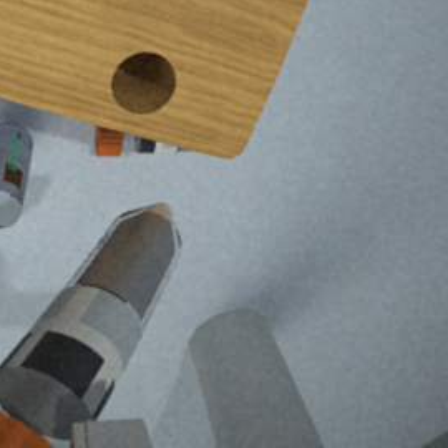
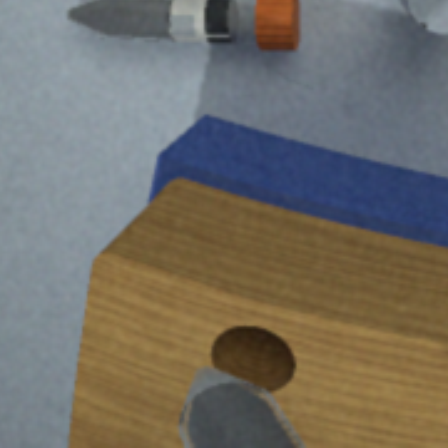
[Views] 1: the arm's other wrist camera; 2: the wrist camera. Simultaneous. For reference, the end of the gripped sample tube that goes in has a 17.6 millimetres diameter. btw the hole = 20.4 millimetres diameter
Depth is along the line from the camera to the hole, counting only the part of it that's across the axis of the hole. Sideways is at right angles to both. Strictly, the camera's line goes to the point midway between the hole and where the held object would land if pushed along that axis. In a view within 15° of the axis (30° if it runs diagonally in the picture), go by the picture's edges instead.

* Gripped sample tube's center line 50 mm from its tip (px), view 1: (83, 341)
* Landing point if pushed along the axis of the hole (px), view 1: (138, 141)
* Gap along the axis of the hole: 38.3 mm
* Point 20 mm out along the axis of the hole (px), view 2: (236, 405)
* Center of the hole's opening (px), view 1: (144, 83)
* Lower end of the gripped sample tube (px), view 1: (163, 209)

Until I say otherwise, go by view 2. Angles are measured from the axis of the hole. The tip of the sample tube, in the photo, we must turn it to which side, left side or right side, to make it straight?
right

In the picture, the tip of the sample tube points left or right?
left
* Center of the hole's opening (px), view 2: (252, 360)
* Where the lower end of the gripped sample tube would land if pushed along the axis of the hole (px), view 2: (245, 290)
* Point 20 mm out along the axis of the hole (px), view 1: (157, 109)

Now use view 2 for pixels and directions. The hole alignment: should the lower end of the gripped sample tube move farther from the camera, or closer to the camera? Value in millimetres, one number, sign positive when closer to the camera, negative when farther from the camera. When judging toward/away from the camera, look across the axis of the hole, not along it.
-18.3

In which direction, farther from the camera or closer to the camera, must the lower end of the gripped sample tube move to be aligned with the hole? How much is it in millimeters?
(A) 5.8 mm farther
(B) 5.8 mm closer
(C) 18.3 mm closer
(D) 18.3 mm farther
D
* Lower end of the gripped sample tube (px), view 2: (205, 375)

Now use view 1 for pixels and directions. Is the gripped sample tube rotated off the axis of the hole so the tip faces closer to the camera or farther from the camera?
Farther

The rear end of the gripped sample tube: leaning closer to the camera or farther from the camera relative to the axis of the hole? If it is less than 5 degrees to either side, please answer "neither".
Closer

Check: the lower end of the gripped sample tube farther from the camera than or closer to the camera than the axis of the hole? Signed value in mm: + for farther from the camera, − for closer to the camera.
17.7
